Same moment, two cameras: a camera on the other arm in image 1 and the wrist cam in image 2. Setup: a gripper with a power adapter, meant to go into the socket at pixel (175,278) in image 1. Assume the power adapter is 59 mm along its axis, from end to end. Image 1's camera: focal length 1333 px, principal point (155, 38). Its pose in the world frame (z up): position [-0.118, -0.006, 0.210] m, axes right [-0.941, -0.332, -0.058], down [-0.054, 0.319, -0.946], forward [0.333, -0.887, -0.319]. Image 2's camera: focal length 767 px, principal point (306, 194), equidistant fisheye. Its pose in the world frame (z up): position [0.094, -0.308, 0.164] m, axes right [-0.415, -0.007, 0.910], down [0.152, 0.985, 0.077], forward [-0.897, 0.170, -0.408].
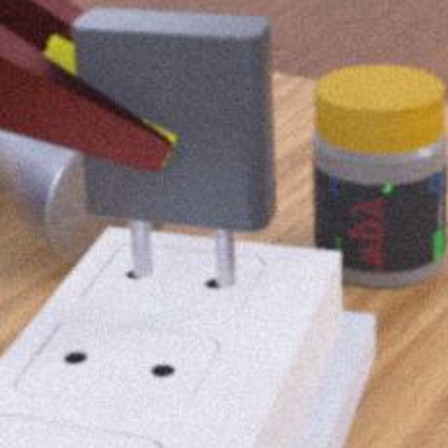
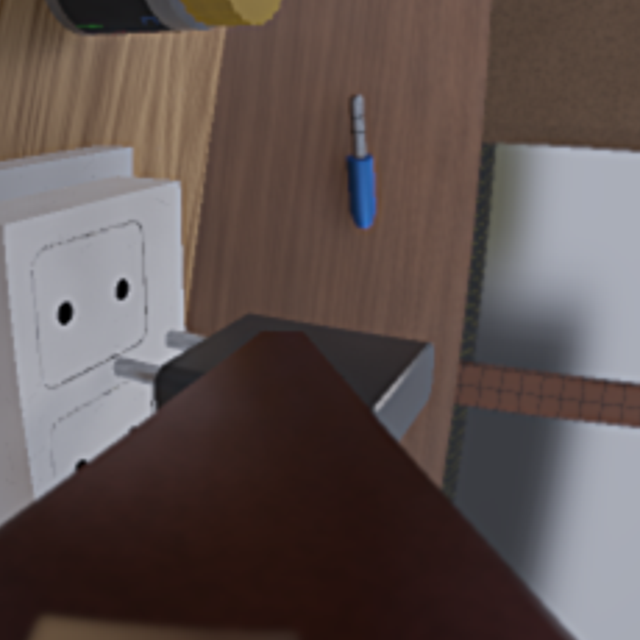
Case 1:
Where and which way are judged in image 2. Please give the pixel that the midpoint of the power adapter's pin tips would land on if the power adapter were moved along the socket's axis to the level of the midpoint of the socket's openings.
(117, 345)

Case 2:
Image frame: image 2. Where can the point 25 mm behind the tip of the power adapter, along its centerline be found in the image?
(245, 374)

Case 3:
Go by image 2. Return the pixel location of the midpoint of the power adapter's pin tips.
(144, 351)

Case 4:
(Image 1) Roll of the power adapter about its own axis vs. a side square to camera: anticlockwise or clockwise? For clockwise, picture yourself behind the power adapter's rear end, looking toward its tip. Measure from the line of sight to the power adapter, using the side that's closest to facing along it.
Clockwise

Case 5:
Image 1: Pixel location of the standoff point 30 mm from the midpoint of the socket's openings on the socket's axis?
(168, 157)

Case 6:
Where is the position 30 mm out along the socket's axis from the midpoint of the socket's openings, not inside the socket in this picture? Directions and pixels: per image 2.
(216, 324)

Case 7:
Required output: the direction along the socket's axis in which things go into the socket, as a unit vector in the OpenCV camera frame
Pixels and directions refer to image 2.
[-0.91, -0.08, 0.41]

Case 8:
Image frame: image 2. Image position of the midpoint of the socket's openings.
(94, 301)

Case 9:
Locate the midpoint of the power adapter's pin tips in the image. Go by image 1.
(184, 279)

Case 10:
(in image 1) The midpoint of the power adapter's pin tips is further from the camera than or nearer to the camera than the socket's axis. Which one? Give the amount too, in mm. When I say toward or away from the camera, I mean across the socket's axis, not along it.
13.8 mm nearer

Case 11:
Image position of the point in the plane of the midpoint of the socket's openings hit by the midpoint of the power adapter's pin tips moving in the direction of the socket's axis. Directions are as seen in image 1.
(186, 309)

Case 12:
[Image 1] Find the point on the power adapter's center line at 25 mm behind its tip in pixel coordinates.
(178, 173)

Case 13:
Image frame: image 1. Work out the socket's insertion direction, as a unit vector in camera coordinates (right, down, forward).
[0.06, 0.95, 0.32]

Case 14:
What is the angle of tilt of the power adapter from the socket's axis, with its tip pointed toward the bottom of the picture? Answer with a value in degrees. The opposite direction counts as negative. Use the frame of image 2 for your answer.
-1

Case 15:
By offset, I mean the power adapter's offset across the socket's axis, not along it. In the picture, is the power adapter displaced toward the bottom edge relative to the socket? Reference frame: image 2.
Yes

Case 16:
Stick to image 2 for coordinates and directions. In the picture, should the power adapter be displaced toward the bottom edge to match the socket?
No
